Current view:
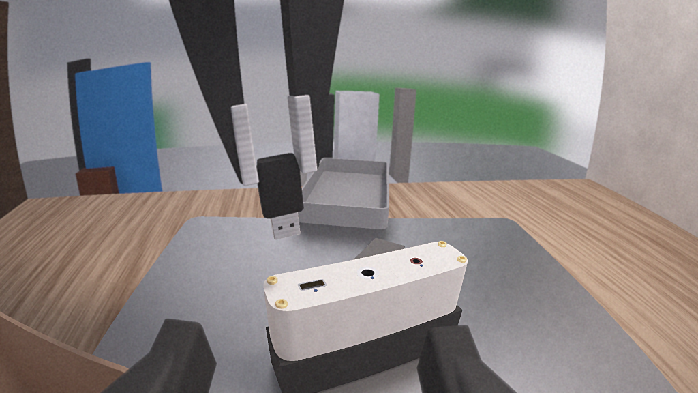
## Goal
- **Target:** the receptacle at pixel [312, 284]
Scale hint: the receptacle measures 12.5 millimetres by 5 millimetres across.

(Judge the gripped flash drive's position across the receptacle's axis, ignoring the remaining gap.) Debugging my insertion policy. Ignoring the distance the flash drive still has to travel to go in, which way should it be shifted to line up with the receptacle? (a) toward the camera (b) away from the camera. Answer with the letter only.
b
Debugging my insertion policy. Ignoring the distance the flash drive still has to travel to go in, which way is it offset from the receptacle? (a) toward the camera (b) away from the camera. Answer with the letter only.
a
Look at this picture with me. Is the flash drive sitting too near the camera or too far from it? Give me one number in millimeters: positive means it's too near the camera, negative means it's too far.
+3.6 mm
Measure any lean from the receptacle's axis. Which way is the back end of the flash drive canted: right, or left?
It's canted left.
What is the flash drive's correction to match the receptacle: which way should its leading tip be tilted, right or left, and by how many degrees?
Left, 5 degrees
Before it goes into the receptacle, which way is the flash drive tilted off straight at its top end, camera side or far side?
Camera side
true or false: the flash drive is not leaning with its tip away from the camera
false
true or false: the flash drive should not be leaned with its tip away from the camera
true
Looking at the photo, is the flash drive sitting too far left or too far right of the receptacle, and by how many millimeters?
Too far left, 11.3 mm
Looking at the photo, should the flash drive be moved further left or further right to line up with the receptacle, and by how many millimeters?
Further right, 11.3 mm
